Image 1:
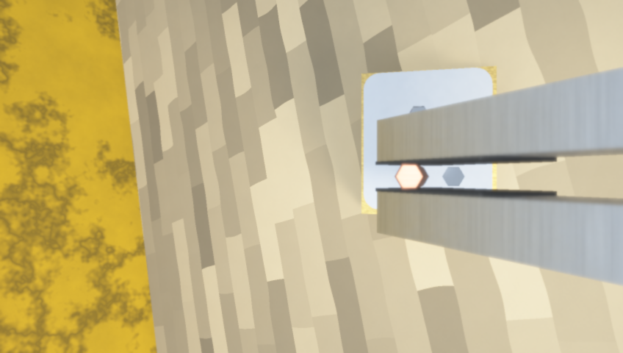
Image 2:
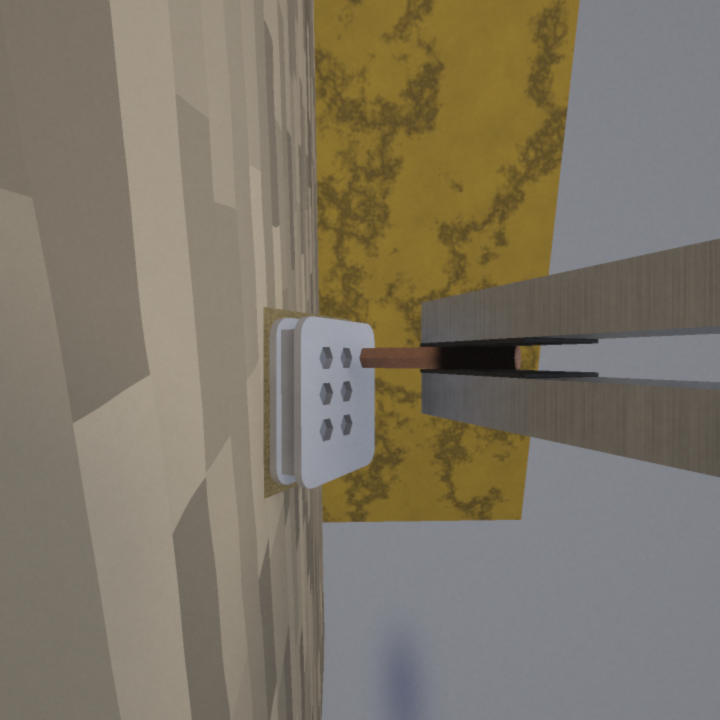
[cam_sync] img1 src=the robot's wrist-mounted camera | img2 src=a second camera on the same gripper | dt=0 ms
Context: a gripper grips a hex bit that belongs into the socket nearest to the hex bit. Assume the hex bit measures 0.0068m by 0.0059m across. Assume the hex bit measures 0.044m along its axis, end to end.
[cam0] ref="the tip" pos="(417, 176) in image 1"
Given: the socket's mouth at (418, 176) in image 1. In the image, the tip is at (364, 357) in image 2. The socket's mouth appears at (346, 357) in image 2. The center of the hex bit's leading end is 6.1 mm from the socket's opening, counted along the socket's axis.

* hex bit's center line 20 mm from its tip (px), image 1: (414, 176)
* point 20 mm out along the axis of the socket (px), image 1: (415, 176)
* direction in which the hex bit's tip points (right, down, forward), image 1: [0.26, 0.00, 0.97]
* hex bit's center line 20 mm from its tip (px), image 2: (427, 357)
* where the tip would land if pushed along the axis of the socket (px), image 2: (346, 358)
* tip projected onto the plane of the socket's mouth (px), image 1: (418, 176)
